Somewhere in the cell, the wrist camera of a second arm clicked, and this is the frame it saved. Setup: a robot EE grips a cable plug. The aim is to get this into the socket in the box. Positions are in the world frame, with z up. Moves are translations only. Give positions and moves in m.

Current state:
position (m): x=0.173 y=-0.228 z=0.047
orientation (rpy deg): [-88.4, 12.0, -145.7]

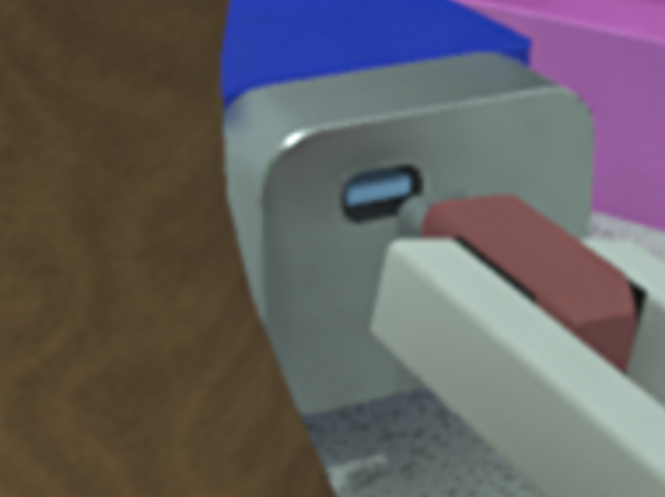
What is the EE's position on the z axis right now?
0.047
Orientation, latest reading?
[-88.4, 12.0, -145.7]
